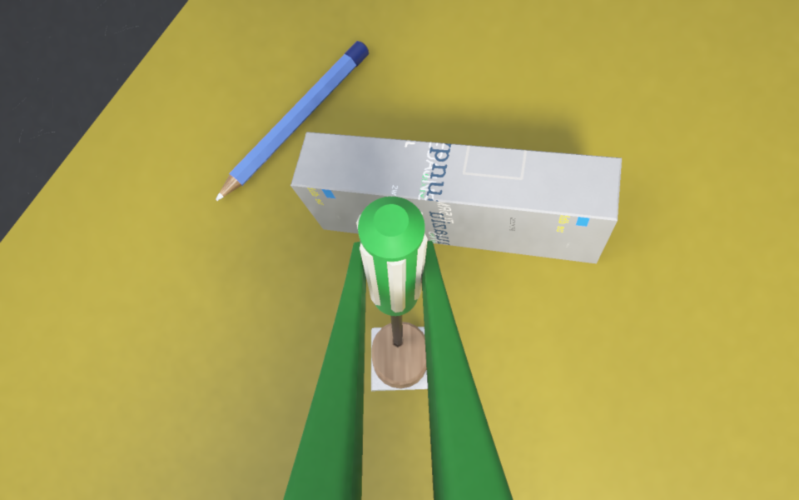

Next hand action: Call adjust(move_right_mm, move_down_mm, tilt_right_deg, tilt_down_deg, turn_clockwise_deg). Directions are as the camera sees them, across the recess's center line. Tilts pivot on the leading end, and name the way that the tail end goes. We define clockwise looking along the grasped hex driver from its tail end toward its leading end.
adjust(0.0, 0.0, 0, -2, 0)
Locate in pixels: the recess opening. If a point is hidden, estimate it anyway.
(397, 341)
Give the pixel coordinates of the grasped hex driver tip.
(397, 340)
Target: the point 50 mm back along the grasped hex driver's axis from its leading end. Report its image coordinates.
(396, 310)
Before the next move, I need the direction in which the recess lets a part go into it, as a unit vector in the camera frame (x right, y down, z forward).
[0.00, 0.37, 0.93]
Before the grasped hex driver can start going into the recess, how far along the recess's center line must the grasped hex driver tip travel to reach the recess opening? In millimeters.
Unclear from nearly end-on: roughly 0 to 11 mm. A side view would settle it.
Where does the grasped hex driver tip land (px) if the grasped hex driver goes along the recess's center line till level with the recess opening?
(397, 341)
